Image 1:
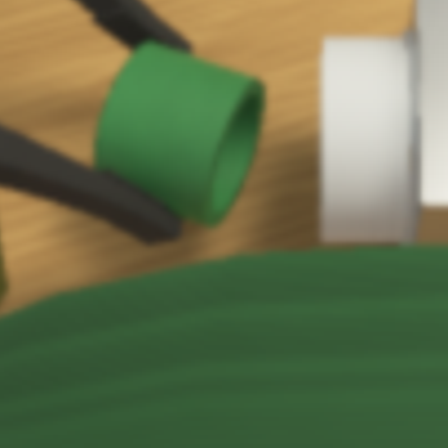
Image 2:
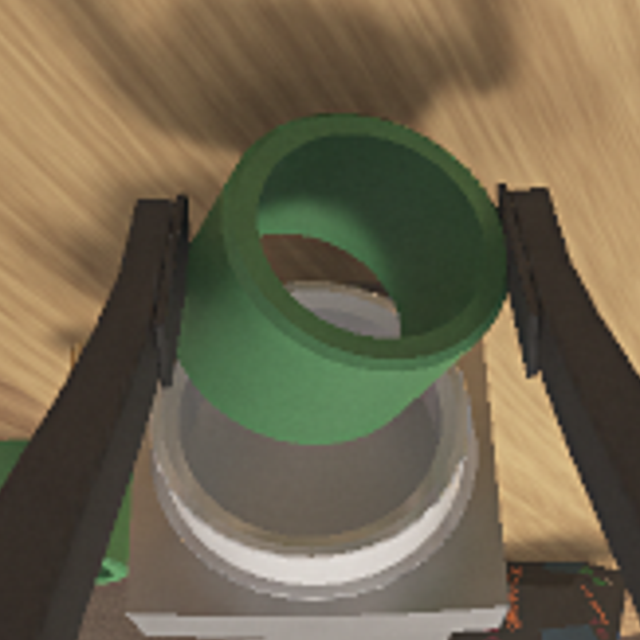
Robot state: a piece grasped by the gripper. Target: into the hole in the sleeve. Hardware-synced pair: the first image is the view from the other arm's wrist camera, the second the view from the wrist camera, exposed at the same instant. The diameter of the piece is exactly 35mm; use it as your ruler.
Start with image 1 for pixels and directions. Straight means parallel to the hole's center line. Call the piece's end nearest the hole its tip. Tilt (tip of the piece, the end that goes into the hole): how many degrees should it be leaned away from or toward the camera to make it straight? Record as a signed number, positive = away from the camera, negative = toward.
10°
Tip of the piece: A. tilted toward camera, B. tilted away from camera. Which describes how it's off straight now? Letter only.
A
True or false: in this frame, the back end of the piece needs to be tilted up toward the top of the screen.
False
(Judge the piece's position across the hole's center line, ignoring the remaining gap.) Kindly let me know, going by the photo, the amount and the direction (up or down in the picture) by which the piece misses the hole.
Down, 3.2 mm
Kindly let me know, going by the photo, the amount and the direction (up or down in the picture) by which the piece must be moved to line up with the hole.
Up, 3.2 mm
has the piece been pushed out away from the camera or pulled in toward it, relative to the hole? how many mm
pushed out away from the camera, 5.7 mm
